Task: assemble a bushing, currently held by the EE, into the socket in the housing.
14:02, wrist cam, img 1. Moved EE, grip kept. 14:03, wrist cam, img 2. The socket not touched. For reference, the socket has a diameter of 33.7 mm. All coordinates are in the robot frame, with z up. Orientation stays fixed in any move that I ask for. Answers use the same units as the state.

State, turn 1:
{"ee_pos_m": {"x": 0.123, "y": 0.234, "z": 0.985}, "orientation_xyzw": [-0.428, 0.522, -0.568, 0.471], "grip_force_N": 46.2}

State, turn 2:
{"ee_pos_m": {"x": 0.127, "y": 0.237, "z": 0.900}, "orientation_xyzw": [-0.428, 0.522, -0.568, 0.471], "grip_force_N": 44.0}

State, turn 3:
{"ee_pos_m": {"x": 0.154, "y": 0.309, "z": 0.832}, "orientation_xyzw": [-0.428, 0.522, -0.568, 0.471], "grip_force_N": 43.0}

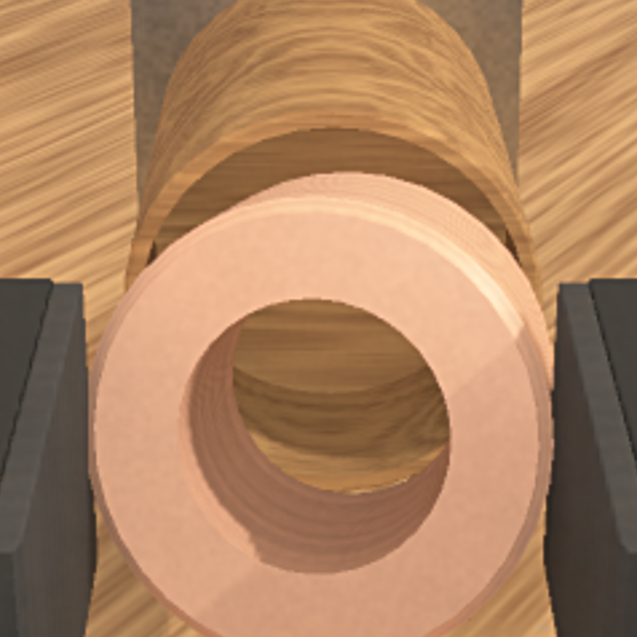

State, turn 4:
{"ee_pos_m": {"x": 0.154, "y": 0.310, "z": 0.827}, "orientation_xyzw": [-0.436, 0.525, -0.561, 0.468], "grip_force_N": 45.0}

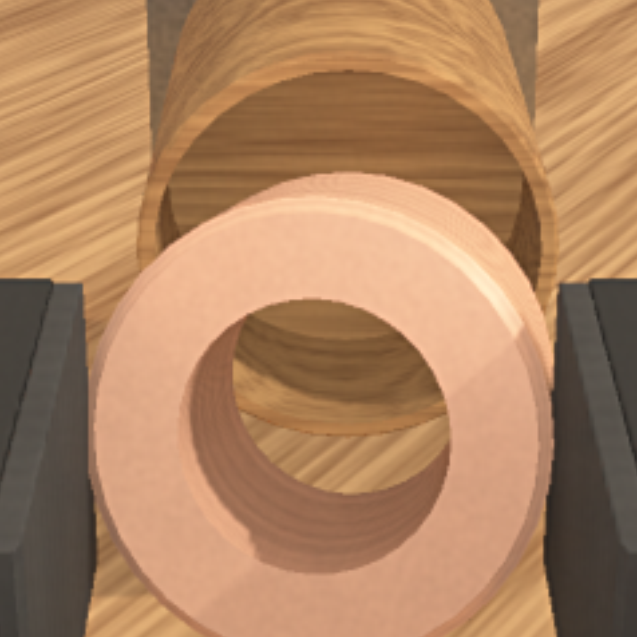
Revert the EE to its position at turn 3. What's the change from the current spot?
{"x": 0.000, "y": -0.001, "z": 0.005}
